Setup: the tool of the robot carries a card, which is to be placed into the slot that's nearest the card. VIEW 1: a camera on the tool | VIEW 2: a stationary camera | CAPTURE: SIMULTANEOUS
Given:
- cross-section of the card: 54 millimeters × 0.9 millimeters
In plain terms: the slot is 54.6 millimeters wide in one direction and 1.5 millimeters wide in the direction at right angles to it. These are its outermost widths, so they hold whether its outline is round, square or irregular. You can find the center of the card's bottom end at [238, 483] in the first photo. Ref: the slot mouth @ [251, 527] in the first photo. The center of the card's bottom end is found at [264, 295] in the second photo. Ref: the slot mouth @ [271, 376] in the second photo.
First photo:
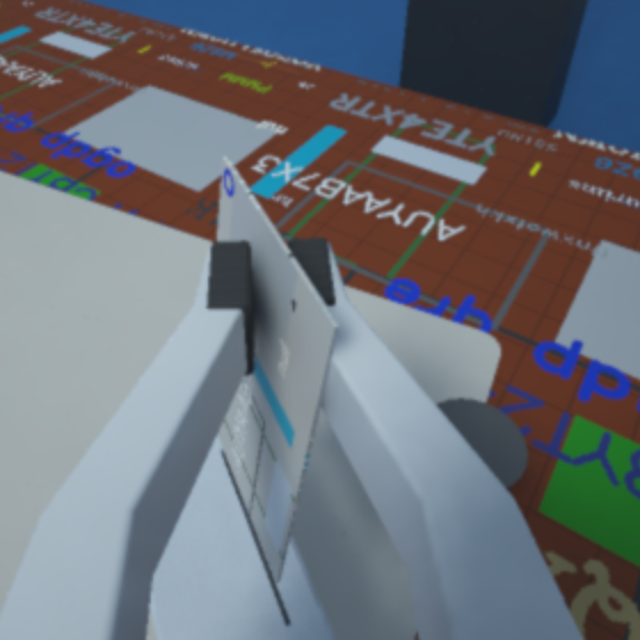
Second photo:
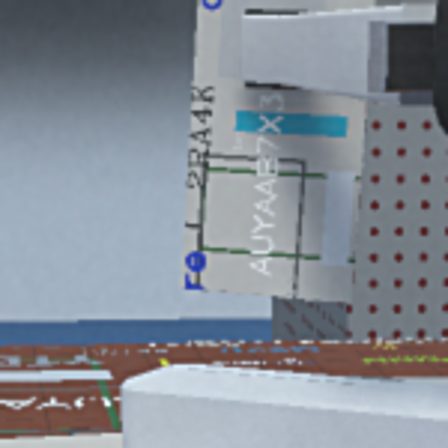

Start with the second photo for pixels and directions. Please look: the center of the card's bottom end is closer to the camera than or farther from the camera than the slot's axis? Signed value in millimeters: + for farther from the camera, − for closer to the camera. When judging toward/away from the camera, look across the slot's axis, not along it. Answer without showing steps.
-2
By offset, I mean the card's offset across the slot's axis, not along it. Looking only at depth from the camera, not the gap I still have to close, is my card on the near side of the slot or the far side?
It's on the near side.
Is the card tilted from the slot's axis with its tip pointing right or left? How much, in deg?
left, 4 degrees
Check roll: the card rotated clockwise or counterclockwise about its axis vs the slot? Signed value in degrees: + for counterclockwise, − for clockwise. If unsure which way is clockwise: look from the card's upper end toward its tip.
1
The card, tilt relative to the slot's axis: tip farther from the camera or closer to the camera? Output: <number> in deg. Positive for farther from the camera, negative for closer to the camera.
-7
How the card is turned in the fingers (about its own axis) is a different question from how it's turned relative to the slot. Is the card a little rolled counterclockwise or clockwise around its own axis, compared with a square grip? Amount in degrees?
counterclockwise, 22 degrees
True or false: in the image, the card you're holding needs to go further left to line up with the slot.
False
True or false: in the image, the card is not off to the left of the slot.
False
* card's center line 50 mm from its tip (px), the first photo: [255, 355]
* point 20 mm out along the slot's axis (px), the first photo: [248, 490]
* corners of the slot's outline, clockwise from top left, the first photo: [220, 452], [224, 450], [290, 620], [285, 623]
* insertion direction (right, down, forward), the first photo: [0.02, 0.80, 0.60]
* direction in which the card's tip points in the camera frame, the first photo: [-0.11, 0.81, 0.57]
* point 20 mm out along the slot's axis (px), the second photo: [271, 308]
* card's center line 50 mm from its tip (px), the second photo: [277, 117]
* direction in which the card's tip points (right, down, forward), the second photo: [-0.08, 0.97, 0.23]
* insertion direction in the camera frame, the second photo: [-0.01, 0.94, 0.34]
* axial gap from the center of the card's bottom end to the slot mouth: 24 mm
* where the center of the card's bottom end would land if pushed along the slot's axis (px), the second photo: [264, 377]
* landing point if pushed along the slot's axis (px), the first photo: [242, 527]
